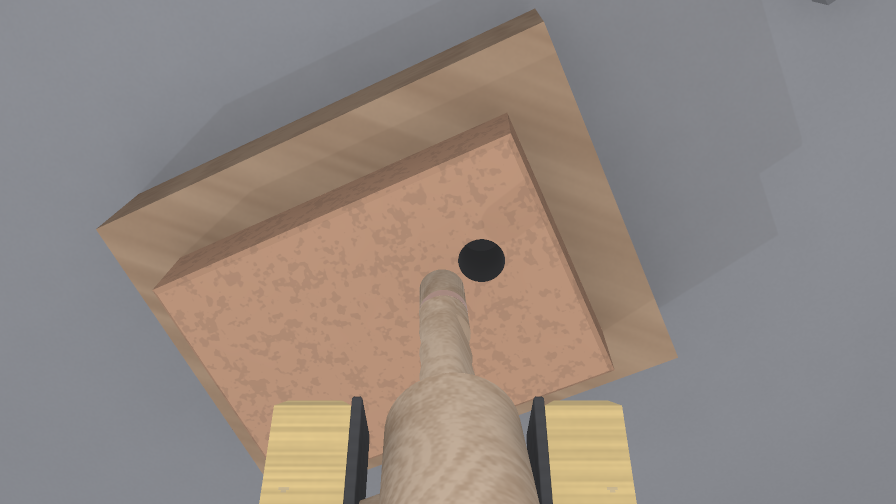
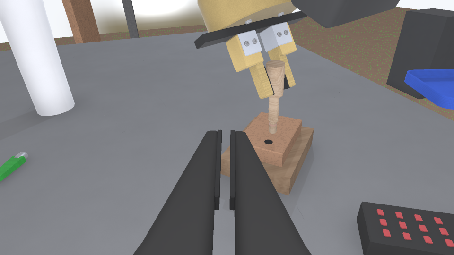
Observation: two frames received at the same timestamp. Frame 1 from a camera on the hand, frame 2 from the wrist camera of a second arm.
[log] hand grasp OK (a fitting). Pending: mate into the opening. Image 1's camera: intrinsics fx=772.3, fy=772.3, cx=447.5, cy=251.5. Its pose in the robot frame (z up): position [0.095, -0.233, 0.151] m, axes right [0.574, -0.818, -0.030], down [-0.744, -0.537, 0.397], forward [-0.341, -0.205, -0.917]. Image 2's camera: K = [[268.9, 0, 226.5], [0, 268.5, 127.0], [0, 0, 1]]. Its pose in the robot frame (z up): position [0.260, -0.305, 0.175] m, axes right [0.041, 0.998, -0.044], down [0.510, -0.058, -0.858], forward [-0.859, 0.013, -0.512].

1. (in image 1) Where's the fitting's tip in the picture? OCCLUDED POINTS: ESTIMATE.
(441,289)
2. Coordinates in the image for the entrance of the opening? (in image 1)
(481,260)
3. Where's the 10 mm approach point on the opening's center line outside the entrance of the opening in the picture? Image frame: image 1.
(482,287)
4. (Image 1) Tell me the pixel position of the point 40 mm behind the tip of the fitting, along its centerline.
(453,435)
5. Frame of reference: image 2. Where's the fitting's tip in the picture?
(272,131)
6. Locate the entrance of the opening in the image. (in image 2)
(268,141)
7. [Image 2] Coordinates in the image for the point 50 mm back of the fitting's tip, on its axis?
(274,82)
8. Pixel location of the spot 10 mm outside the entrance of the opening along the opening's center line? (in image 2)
(268,132)
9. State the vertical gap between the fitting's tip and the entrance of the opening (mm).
8.0 mm
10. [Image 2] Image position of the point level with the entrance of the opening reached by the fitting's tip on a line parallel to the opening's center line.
(272,138)
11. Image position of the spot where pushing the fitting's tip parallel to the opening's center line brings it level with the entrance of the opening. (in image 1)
(443,267)
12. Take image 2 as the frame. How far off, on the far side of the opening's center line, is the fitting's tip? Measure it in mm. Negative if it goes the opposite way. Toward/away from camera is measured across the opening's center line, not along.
5.5
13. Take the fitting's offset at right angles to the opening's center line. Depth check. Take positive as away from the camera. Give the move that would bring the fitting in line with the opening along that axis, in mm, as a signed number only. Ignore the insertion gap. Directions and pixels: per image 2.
-5.5
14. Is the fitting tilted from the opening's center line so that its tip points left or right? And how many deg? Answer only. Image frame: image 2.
0°
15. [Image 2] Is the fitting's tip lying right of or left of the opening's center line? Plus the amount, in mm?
Right, 3.3 mm
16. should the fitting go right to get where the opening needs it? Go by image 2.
no
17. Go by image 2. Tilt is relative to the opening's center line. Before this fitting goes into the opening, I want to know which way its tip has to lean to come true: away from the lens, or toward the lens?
Toward the lens
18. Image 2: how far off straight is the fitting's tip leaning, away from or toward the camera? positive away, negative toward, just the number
+5°
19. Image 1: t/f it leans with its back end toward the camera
true
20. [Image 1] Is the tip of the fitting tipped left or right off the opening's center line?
Left
